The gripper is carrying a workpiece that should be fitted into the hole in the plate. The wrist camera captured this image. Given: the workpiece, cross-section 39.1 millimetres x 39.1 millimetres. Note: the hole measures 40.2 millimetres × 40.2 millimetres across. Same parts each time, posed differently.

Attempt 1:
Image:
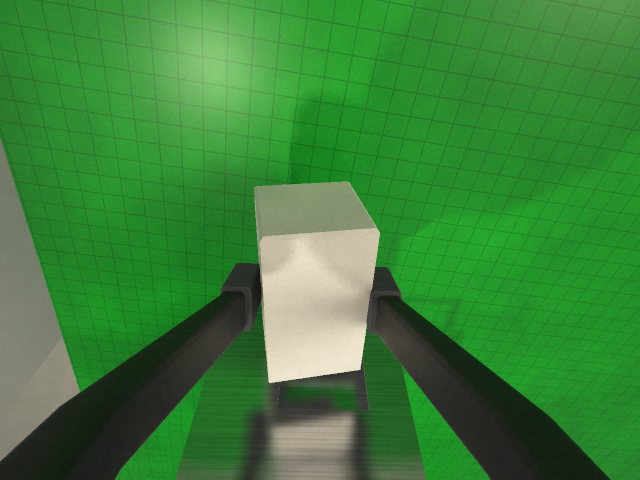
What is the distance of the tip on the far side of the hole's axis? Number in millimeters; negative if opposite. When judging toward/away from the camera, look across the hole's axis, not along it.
3
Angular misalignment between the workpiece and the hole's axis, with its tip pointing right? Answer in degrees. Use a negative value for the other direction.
0
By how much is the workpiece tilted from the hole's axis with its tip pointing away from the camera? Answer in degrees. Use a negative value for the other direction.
0
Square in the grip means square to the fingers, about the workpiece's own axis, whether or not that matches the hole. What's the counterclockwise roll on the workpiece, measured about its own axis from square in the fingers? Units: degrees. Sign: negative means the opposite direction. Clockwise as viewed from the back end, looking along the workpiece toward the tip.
11
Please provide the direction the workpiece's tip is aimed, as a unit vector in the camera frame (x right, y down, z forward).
[-0.03, 0.84, 0.55]

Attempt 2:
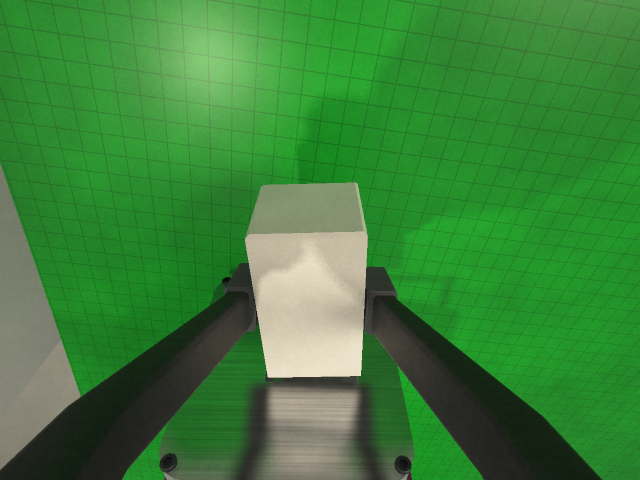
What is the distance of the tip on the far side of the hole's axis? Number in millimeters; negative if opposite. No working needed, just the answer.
-2
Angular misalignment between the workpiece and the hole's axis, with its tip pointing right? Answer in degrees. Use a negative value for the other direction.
3
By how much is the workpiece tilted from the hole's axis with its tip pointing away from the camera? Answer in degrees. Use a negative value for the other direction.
0
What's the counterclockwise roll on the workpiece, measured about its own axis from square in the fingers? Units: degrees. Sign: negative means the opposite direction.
0
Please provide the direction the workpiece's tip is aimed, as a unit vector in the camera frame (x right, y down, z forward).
[0.03, 0.83, 0.55]

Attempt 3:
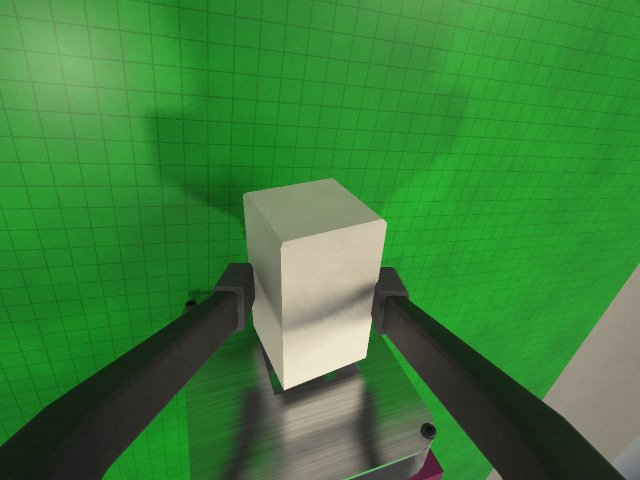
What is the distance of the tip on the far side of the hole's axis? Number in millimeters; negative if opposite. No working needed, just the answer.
-2
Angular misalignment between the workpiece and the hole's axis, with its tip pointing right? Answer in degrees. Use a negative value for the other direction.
0
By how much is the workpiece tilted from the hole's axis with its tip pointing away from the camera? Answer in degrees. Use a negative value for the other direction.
0
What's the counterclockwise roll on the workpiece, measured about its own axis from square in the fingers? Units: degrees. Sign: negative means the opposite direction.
26
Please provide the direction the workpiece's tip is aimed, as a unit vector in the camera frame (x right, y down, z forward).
[-0.04, 0.84, 0.55]

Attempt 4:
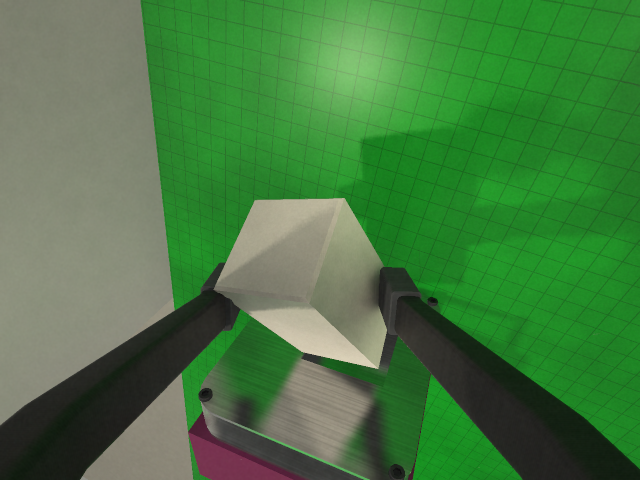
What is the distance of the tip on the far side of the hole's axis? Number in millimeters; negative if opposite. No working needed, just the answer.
0
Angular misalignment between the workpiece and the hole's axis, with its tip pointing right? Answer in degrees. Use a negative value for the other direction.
22
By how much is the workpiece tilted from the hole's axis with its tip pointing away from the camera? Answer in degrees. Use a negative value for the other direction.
25
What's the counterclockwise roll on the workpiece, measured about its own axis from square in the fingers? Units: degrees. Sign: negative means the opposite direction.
-18
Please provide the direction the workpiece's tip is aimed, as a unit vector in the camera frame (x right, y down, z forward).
[0.41, 0.53, 0.74]

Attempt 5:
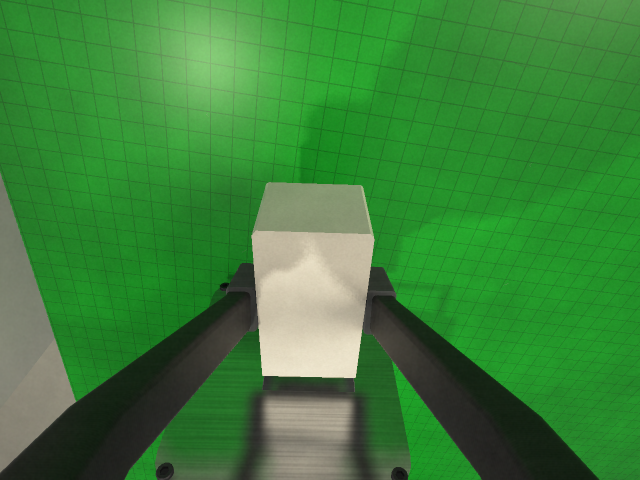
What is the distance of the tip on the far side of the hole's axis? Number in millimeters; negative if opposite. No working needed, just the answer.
0
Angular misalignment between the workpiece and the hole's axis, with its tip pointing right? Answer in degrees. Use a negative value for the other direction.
0
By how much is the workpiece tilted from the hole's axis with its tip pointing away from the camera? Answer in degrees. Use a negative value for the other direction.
0
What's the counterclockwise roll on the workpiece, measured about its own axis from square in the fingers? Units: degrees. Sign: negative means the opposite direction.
0
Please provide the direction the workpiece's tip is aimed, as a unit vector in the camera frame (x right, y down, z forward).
[-0.03, 0.84, 0.55]

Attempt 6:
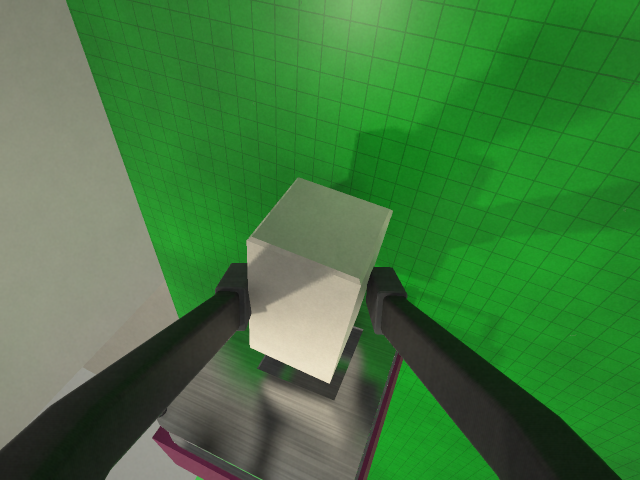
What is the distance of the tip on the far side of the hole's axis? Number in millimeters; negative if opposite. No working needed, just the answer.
2
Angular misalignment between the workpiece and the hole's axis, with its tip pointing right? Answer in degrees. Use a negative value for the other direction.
-9
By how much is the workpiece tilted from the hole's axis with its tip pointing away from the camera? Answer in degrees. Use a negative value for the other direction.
4
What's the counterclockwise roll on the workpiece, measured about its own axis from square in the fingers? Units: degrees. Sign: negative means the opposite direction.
-22
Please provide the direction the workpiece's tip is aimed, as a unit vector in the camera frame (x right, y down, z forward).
[-0.12, 0.70, 0.71]

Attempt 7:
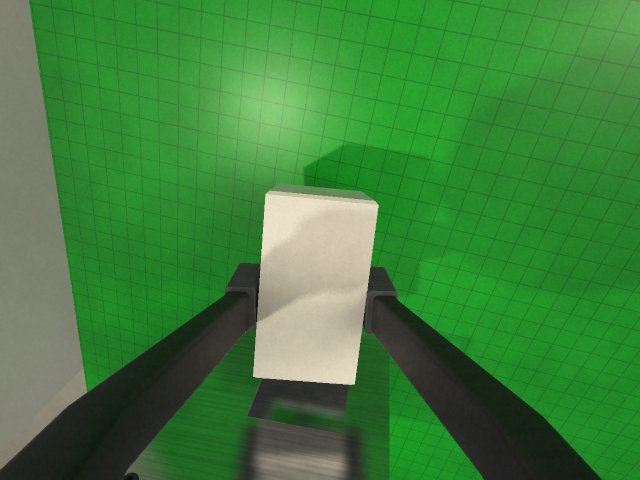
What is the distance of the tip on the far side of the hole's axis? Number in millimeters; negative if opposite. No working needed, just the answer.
0
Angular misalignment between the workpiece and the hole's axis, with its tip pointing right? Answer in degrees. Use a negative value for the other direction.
-2
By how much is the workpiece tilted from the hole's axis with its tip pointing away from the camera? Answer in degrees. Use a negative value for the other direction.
-14
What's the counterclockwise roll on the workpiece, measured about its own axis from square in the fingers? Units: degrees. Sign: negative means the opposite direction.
1
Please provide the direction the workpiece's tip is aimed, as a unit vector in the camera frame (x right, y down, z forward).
[-0.10, 0.97, 0.21]

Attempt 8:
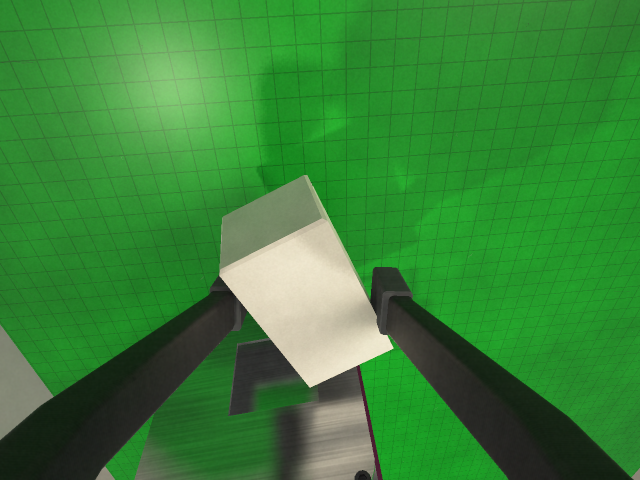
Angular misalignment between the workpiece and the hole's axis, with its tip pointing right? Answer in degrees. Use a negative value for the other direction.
15
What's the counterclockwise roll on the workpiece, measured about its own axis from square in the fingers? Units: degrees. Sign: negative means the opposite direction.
12
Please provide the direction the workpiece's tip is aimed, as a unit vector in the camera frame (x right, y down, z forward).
[0.40, 0.73, 0.55]
